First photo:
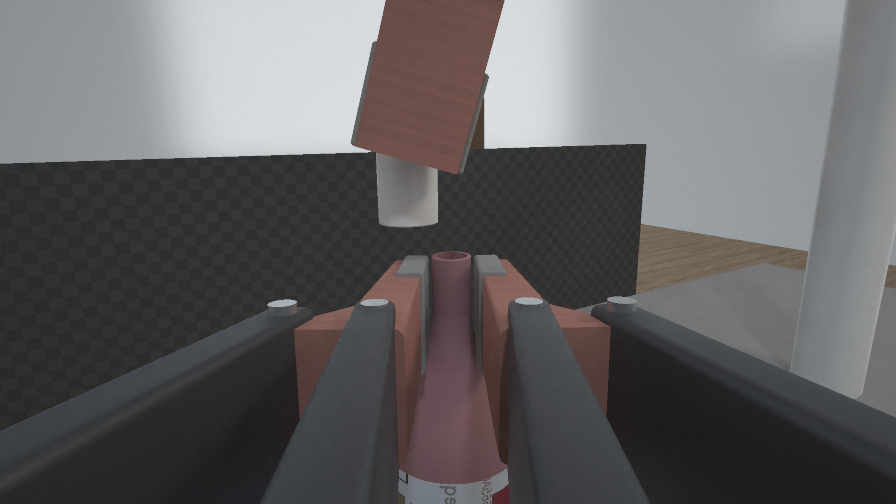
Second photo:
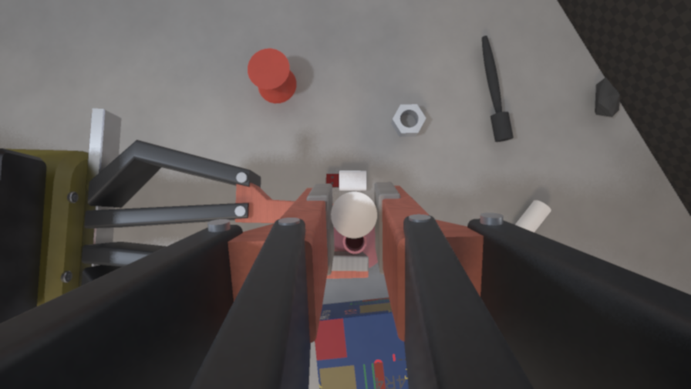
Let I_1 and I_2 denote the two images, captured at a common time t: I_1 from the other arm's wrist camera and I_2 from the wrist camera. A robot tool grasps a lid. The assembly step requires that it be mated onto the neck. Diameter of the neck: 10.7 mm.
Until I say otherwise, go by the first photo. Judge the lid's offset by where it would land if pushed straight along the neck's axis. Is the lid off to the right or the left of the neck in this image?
The left

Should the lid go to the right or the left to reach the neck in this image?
The right

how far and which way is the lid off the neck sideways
11.2 mm left
